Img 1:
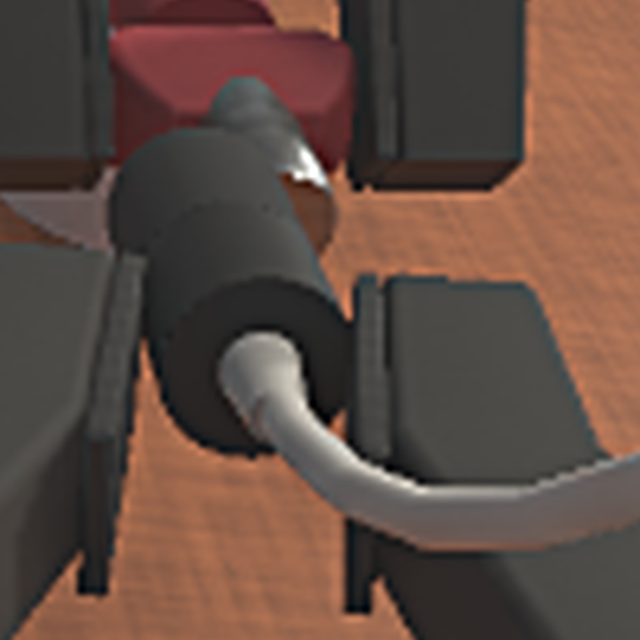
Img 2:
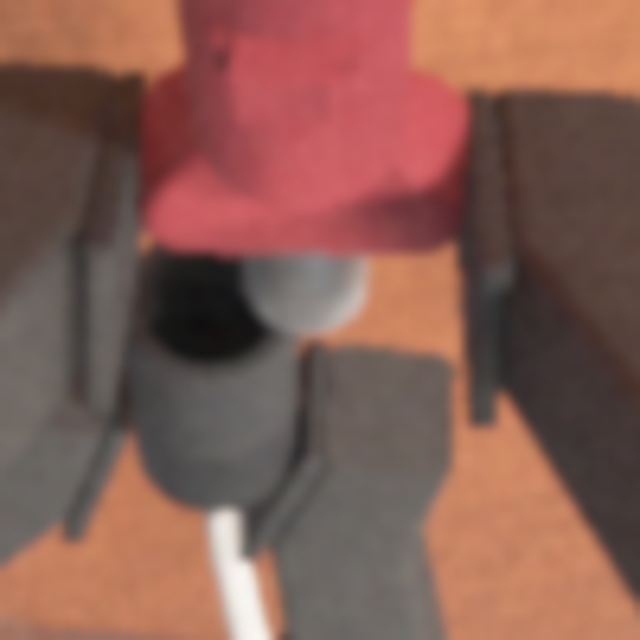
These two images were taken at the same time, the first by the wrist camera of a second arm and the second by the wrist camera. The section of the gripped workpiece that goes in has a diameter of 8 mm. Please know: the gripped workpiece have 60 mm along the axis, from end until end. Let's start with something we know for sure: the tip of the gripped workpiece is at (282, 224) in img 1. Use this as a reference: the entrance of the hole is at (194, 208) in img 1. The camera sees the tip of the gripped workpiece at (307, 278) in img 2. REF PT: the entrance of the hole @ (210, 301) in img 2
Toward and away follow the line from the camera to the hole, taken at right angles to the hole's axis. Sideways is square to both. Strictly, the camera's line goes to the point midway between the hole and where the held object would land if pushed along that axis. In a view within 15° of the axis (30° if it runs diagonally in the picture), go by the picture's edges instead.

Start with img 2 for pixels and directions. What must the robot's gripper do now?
Swing the gripped workpiece's tail end 2 degrees to the right and 5 degrees further from the camera, pivoting on its tip. Shift the gripped workpiece 6.2 mm to the left and 1.3 mm nearer to the camera. Then push it straight in.
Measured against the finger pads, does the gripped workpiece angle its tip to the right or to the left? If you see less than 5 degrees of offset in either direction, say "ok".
ok
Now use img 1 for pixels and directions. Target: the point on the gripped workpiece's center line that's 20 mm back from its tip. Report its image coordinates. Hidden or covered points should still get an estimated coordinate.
(223, 96)
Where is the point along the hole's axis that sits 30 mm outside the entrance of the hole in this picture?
(132, 56)
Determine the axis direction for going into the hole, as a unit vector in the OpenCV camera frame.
[0.21, 0.48, -0.85]
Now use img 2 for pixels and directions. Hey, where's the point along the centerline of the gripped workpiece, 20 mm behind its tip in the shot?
(302, 155)
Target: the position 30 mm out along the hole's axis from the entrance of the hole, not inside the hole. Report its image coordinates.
(204, 66)
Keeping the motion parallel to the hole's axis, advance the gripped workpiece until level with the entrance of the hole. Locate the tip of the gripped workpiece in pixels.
(307, 284)
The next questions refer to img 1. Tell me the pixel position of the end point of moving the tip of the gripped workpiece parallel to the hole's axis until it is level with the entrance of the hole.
(284, 230)
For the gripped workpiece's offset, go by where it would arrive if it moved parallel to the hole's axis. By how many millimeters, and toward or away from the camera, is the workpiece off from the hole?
4.1 mm away from the camera.
